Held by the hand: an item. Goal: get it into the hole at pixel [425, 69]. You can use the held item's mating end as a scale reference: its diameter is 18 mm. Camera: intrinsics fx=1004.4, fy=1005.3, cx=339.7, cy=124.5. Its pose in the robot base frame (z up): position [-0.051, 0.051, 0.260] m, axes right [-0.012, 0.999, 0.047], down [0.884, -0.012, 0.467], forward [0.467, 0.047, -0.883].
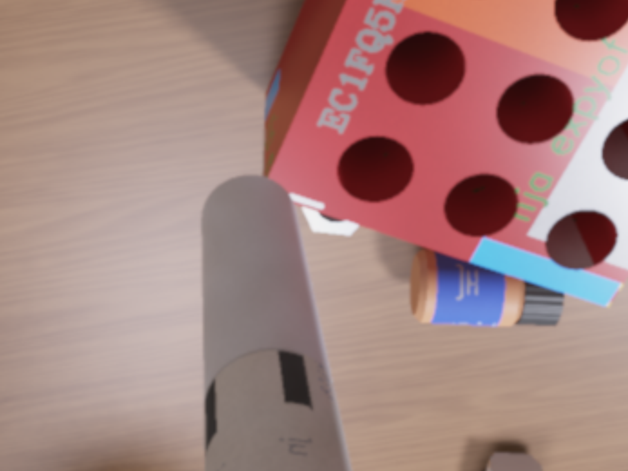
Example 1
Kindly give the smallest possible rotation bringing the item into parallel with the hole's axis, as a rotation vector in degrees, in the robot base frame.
[5, 6, 0]
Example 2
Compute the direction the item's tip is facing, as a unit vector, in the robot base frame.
[0.11, -0.09, -0.99]
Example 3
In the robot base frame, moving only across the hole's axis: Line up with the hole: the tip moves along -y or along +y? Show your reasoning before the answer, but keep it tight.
Move right ≈ 39.5 mm, along [-0.11, 0.99, 0.00]
Move farther from the camera ≈ -5.6 mm, along [0.99, 0.11, 0.00]
y: 39.5 × 0.99 + -5.6 × 0.11 = 38.5 mm
Answer: +y
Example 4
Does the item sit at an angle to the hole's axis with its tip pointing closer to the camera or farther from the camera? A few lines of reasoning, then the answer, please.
If it were straight, the item would be seen about 33° from end-on
It's seen about 27° from end-on
Its rear end leans 33 - 27 = 6° closer to the camera, so its tip points farther from the camera
Answer: Farther
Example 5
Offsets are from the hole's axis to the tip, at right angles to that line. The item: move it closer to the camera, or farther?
Closer
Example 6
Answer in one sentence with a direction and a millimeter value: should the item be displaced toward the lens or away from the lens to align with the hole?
It should be displaced 5.6 mm toward the lens.
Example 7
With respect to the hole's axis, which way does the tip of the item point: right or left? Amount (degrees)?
6 degrees left
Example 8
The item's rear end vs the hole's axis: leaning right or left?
Right
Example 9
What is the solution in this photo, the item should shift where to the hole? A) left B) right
B
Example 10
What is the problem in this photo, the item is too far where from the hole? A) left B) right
A
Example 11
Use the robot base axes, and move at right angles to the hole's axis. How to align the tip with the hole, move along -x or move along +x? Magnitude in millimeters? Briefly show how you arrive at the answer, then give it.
Move right ≈ 39.5 mm, along [-0.11, 0.99, 0.00]
Move farther from the camera ≈ -5.6 mm, along [0.99, 0.11, 0.00]
x: 39.5 × -0.11 + -5.6 × 0.99 = -9.9 mm
Answer: 9.9 mm -x
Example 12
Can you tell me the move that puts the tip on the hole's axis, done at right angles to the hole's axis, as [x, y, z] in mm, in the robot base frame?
[-9.8, 38.7, 0.0]
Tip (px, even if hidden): (248, 215)
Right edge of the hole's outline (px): (466, 64)
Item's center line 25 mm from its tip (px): (256, 282)
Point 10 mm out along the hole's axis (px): (431, 88)
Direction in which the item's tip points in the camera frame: [-0.13, -0.36, 0.92]
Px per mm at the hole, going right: 4.4
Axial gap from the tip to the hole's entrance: 44.4 mm
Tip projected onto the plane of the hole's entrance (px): (255, 109)
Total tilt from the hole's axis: 8 degrees
